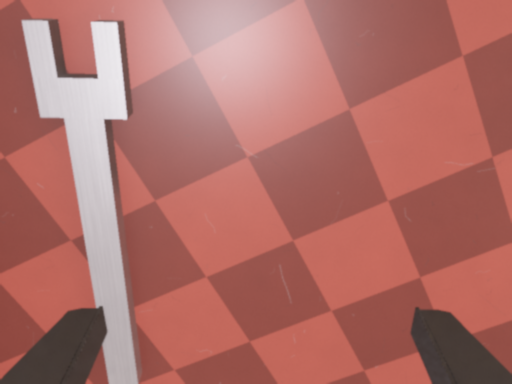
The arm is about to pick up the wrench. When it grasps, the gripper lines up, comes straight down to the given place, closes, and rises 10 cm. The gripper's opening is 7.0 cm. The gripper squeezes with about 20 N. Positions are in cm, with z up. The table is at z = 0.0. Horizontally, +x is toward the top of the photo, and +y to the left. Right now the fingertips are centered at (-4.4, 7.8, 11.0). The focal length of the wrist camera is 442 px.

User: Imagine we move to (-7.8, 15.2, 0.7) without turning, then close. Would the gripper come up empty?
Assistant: No.

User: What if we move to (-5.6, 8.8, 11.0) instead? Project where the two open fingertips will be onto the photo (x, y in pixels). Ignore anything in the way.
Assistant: (71, 358) and (362, 359)

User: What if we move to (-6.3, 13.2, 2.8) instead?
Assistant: (43, 217) and (211, 218)
